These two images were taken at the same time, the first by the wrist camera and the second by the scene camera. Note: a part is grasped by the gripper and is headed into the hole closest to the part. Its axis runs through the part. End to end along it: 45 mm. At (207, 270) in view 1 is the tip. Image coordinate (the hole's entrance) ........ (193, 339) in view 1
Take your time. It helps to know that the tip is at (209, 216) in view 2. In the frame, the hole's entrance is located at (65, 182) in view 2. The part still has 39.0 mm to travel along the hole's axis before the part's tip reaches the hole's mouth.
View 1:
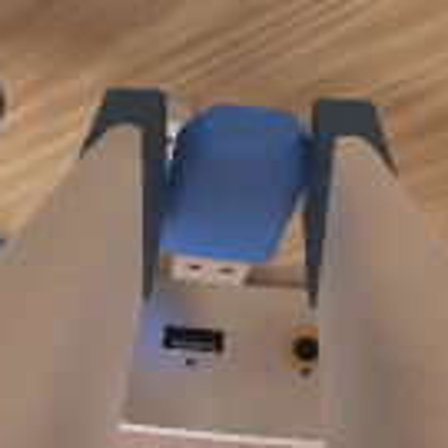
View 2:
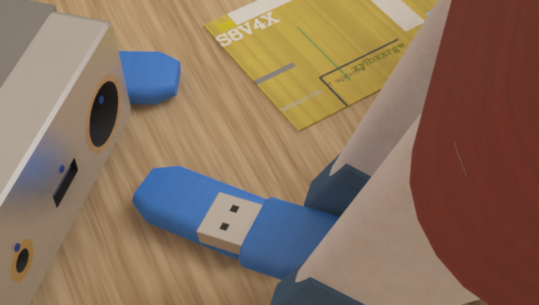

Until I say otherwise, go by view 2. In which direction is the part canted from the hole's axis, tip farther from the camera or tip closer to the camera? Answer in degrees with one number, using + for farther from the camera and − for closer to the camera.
+7
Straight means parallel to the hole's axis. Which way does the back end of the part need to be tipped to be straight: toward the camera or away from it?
The back end needs to be tipped away from the camera.
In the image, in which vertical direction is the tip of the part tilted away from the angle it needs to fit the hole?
Up
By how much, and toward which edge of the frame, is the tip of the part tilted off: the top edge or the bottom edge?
4° toward the top edge
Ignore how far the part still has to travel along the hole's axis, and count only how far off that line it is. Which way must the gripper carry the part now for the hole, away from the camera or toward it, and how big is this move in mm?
Away from the camera, 5.3 mm.
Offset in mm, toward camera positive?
5.3 mm
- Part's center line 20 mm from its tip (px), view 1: (224, 216)
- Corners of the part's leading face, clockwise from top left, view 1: (173, 254), (243, 262), (242, 286), (171, 278)
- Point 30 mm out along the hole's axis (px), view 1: (192, 272)
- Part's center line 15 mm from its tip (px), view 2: (267, 234)
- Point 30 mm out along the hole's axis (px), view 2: (179, 208)
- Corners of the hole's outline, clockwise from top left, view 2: (74, 156), (78, 170), (56, 209), (52, 196)
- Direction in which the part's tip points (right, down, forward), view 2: [-0.91, -0.25, 0.34]
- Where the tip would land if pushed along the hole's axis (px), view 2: (56, 181)
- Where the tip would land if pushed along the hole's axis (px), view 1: (206, 358)
